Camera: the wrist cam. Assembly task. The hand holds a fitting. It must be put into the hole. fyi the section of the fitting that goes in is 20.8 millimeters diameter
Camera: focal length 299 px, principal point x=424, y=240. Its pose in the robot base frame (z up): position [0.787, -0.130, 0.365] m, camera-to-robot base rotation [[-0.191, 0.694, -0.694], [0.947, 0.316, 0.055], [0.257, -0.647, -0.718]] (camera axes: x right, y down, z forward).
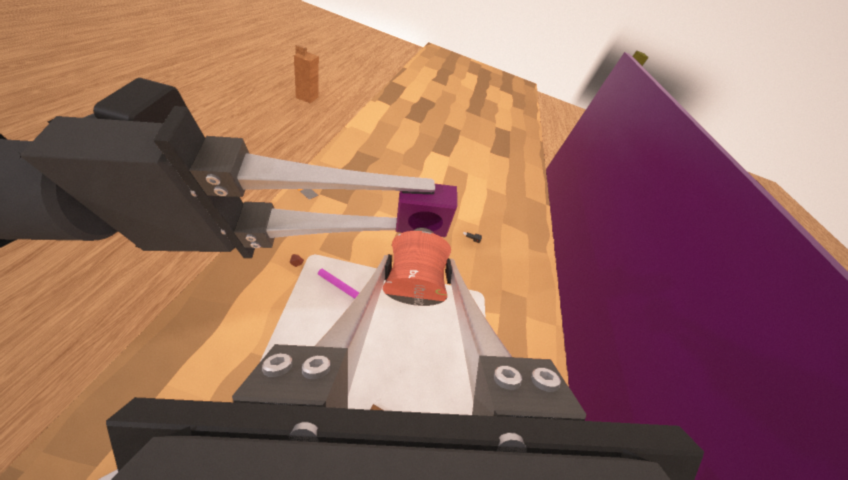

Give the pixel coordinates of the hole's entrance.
x=425, y=222
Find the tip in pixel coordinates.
x=423, y=234
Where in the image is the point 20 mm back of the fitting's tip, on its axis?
x=419, y=264
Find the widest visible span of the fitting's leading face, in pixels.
22 px
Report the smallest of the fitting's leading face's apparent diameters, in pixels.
12 px
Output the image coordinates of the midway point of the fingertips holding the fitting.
x=418, y=263
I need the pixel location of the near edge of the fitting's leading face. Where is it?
x=423, y=228
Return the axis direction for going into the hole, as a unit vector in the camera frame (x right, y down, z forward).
[0.04, -0.84, 0.54]
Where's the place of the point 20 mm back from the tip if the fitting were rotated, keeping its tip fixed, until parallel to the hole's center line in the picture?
x=422, y=265
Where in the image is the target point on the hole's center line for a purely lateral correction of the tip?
x=424, y=233
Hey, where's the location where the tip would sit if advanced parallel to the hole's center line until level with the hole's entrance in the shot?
x=423, y=222
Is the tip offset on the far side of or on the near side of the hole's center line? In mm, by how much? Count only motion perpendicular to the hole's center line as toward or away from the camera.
far side, 0.7 mm
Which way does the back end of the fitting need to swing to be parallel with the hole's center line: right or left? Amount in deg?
right, 5°
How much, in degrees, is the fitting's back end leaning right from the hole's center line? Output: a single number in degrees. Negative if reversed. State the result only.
-5
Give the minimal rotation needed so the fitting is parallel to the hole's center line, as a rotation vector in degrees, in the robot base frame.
[1, 0, 5]
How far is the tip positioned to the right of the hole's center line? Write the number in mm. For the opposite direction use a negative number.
-0.9
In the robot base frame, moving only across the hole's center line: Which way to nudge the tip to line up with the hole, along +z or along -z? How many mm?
+z, 0.9 mm
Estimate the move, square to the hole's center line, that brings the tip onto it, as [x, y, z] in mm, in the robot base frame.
[0.0, 0.7, 0.9]
